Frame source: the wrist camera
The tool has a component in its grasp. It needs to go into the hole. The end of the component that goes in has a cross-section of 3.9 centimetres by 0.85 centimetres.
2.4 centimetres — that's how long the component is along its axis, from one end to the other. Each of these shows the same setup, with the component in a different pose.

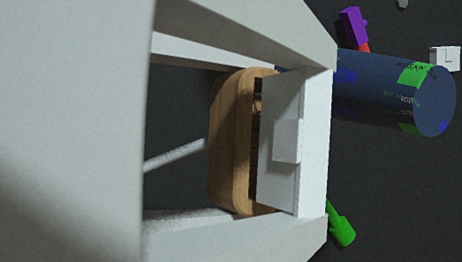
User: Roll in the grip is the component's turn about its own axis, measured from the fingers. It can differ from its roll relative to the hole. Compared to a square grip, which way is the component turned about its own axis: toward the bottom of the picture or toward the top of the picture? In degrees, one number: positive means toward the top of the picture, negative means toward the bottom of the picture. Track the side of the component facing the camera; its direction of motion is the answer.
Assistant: 0
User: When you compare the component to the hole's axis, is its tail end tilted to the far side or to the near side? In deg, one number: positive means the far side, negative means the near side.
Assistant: 0
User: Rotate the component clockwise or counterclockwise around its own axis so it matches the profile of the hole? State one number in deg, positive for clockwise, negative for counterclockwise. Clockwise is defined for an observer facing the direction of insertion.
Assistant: 0
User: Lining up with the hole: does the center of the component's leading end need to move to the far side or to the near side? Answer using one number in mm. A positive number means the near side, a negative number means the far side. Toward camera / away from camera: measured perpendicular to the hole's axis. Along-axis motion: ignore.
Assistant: 0.0
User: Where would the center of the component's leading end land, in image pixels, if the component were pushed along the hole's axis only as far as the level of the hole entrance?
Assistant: (263, 139)
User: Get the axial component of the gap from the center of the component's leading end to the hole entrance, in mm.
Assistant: 4.5 mm

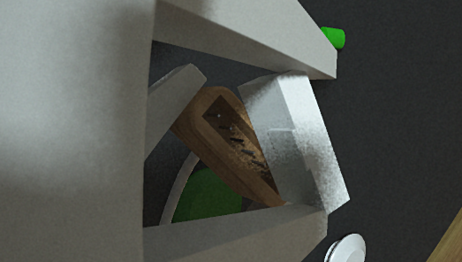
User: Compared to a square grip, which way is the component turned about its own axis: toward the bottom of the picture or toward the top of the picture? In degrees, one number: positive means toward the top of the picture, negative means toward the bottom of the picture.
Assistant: -28
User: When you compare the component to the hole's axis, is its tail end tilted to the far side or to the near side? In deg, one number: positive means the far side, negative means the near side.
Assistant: -4
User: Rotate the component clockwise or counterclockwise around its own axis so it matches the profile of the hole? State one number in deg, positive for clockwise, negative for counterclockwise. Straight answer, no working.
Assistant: -23
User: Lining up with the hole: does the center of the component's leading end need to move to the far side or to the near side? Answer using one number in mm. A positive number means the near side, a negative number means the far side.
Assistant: 2.5
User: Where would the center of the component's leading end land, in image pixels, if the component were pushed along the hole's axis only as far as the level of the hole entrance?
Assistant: (258, 137)
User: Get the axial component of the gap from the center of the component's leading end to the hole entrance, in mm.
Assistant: 6.8 mm
